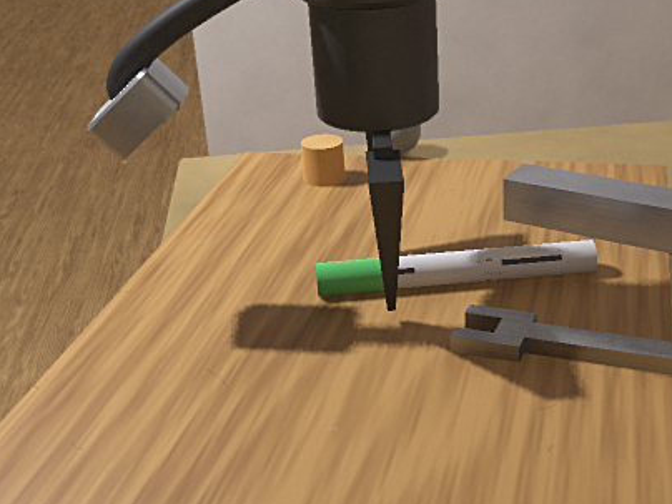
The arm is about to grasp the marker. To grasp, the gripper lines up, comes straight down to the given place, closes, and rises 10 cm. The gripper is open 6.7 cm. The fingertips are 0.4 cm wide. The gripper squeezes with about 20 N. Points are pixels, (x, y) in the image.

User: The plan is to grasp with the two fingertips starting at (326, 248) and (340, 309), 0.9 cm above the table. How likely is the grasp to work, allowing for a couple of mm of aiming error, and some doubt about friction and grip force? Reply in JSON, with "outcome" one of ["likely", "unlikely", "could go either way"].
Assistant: {"outcome": "could go either way"}
